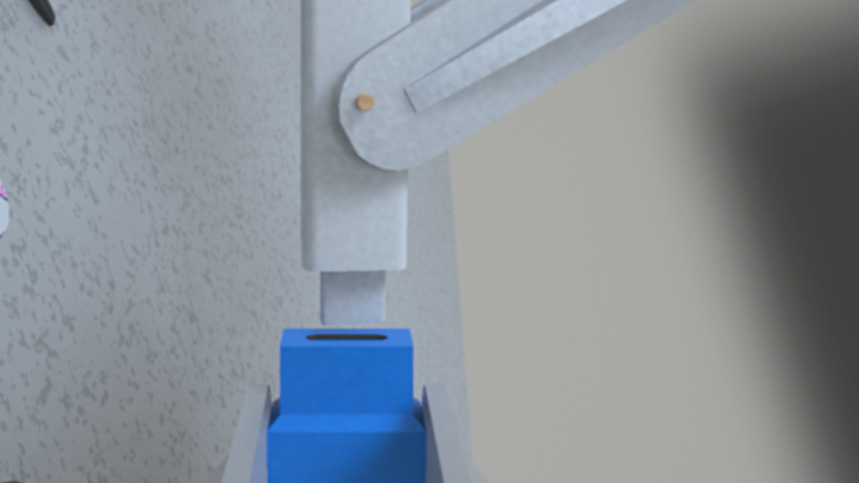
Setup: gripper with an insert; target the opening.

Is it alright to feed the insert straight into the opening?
Not yet. Twist the insert 9 degrees clockwise, as seen from its tail end. Move the insert 0.7 mm left and 3.7 mm towards the camera. Then push it straight in.
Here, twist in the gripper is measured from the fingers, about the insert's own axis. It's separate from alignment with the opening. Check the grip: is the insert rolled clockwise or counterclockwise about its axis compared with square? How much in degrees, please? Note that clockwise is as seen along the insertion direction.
9 degrees clockwise
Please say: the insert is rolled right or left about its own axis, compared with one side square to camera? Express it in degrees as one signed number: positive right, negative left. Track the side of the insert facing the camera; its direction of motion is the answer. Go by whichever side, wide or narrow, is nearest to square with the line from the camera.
9
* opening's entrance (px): x=346, y=337
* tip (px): x=352, y=323
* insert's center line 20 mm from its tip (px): x=354, y=153
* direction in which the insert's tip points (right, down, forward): [-0.01, 0.98, 0.21]
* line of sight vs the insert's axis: 77 degrees
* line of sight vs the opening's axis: 76 degrees
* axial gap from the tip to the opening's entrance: 0.8 mm
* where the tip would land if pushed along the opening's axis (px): x=352, y=329
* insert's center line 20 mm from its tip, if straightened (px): x=353, y=153
